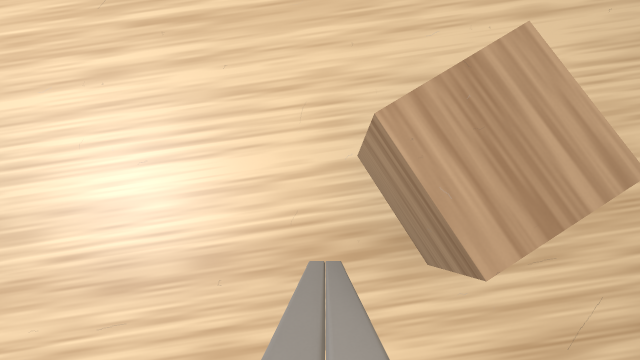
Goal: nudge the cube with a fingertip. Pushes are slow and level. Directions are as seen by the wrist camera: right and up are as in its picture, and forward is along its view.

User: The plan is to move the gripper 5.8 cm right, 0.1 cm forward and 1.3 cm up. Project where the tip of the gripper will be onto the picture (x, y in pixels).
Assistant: (478, 237)

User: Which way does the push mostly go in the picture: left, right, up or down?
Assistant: right

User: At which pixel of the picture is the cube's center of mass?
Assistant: (469, 163)

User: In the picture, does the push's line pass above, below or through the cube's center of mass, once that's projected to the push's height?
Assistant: Below it

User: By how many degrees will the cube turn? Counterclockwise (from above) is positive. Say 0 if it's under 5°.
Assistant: 31
